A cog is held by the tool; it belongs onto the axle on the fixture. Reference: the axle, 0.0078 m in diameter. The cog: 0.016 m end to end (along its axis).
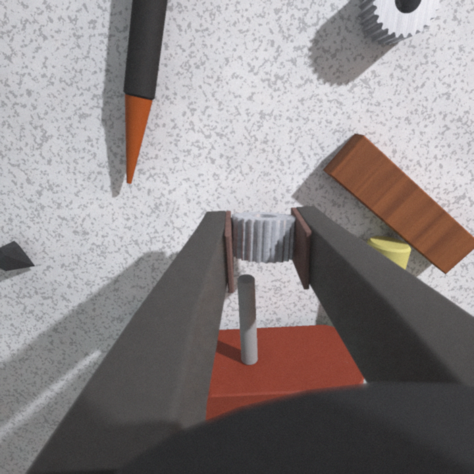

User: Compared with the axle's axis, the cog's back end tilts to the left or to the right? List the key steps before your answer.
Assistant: Leading end at [262, 254]
10 mm back along its center line: [263, 230]
If it were straight, that would be at [261, 231]
The difference has a component of 1.8 px to the right
At about 2.49 px/mm, that's 1.8 / 2.49 = 0.7 mm
Its back end leans asin(0.7 / 10) = 4° that way, so its leading end points to the left
So: right

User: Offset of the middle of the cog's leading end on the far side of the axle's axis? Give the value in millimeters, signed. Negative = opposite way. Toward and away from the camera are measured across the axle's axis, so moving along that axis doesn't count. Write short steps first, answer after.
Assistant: Leading end at [262, 254], axle at [245, 277]
Gap along the axis ≈ 12.1 mm
Pushed straight on, it lands at [262, 280]
Its miss has a component of 4.0 px nearer to the camera
Scale that way ≈ 1.12 px/mm
Offset = 4.0 / 1.12 = 3.6 mm
So: -3.6

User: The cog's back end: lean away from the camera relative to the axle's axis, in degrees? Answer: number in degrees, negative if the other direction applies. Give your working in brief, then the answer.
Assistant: Leading end at [262, 254]
10 mm back along its center line: [263, 230]
If it were straight, that would be at [261, 231]
The difference has a component of 1.4 px further from the camera
At about 0.86 px/mm, that's 1.4 / 0.86 = 1.6 mm
Its back end leans asin(1.6 / 10) = 9° that way, so its leading end points nearer to the camera
So: 9

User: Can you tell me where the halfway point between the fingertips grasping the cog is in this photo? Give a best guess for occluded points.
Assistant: [261, 233]

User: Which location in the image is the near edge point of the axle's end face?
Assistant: [245, 280]

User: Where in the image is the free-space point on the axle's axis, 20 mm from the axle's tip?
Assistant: [244, 234]

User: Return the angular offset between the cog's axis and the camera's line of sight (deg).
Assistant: 76°

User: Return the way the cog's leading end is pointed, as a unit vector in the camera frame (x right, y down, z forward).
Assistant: [-0.03, 0.98, 0.18]

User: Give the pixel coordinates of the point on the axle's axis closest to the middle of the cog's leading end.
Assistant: [244, 251]
